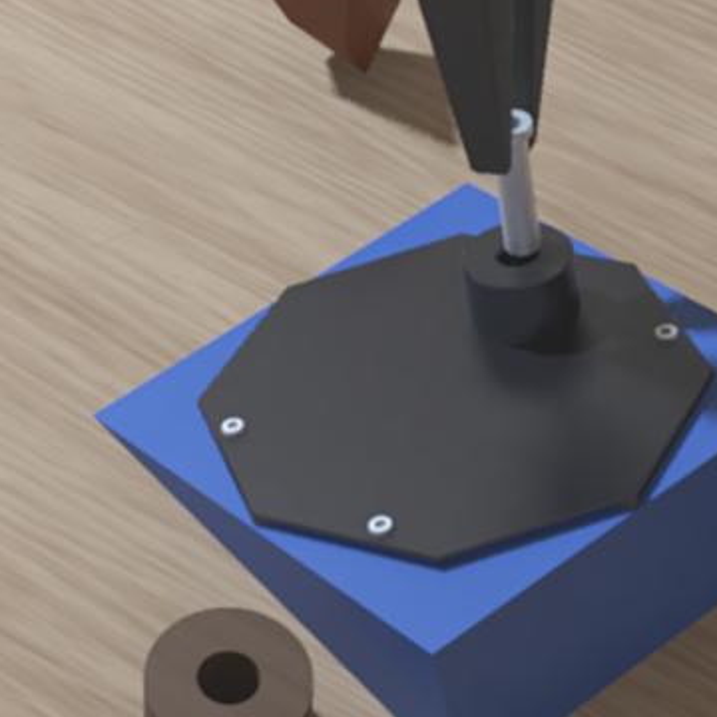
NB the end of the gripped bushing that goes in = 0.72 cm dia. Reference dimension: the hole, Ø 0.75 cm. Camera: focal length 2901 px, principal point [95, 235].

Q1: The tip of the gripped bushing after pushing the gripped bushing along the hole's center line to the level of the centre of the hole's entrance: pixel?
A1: [523, 245]
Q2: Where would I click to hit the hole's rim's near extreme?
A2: [518, 264]
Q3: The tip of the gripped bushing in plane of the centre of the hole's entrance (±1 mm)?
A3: Yes
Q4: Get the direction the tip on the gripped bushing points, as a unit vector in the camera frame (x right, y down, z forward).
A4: [0.19, 0.81, 0.56]
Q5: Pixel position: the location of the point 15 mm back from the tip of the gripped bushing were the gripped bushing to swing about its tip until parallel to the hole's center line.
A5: [515, 184]
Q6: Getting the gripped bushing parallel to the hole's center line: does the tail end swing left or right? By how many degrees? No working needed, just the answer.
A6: 0°
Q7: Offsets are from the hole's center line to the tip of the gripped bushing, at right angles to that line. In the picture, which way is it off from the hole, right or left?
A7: right
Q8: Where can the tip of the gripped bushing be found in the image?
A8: [523, 244]
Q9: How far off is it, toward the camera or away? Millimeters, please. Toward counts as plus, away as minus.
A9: -2.4 mm
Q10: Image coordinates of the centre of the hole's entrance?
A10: [516, 253]
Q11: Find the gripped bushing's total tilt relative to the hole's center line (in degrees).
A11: 0°
